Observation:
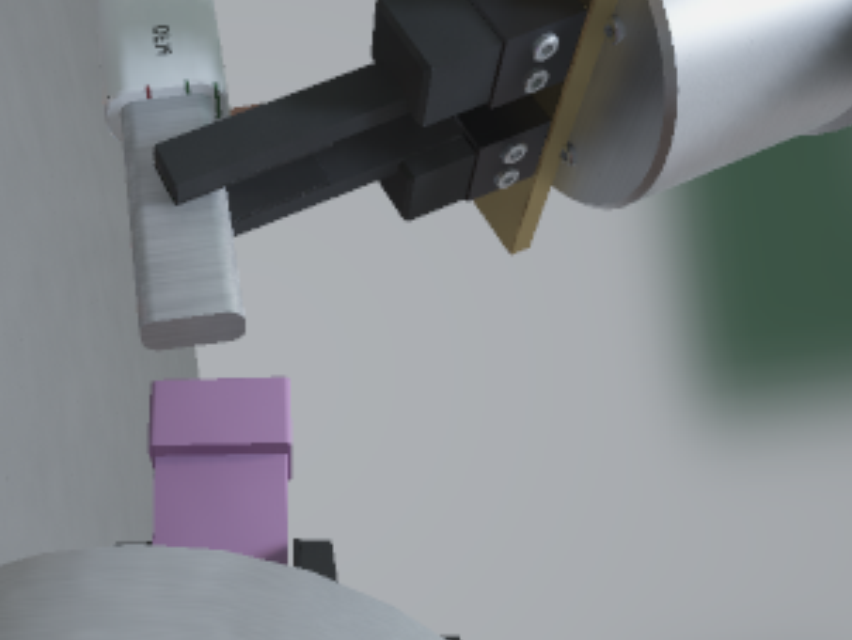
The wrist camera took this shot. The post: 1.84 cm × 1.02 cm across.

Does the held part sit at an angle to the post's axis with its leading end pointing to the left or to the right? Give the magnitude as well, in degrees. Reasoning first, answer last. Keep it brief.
Leading end at [222, 399]
20 mm back along its center line: [221, 510]
If it were straight, that would be at [237, 511]
The difference has a component of 15.2 px to the left
At about 6.35 px/mm, that's 15.2 / 6.35 = 2.4 mm
Its tail end leans asin(2.4 / 20) = 7° that way, so its leading end points to the right
Answer: 7 degrees right
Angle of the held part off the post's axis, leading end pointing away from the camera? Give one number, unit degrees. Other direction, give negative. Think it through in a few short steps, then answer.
Leading end at [222, 399]
20 mm back along its center line: [221, 510]
If it were straight, that would be at [237, 511]
The difference has a component of 1.9 px nearer to the camera
At about 2.21 px/mm, that's 1.9 / 2.21 = 0.9 mm
Its tail end leans asin(0.9 / 20) = 3° that way, so its leading end points further from the camera
Answer: +3
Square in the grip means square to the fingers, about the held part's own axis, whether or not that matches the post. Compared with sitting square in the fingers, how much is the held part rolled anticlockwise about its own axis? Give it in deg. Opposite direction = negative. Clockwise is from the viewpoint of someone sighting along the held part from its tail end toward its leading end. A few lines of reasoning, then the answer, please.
Across its leading end, its midline runs from [155, 400] to [290, 397]
Square in the fingers, that would run from [155, 400] to [290, 397]
So it's rolled about 0°
Answer: 0
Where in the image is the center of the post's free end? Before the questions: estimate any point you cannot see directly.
[193, 331]
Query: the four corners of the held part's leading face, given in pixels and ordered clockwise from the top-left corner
[150, 379], [290, 375], [290, 417], [160, 420]
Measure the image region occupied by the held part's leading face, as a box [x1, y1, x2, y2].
[150, 375, 290, 420]
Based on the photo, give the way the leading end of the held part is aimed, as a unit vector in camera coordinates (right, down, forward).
[0.00, -0.86, 0.50]
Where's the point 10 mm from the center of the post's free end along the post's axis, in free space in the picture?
[199, 382]
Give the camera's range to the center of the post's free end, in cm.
17.6 cm
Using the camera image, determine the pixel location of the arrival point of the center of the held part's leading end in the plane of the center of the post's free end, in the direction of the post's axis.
[213, 326]
